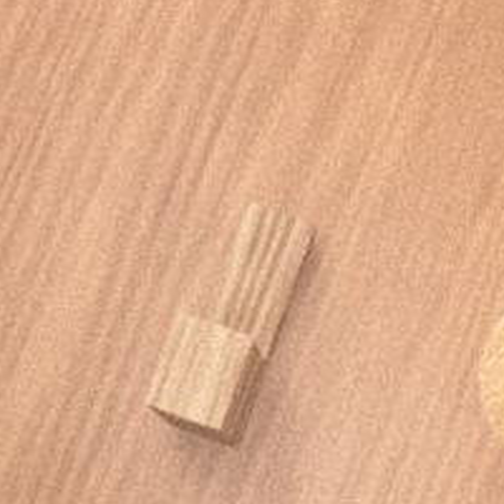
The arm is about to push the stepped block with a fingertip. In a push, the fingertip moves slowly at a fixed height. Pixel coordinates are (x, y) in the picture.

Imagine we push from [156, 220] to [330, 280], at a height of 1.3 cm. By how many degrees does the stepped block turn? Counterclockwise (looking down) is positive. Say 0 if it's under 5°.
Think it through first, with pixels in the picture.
In the picture, it goes mostly right.
The center of mass is at [225, 353]. Projected to the push's height, it's at [228, 358].
The push's line passes above the center of mass.
Pushing right, above the center of mass, turns it clockwise.
Answer: -45
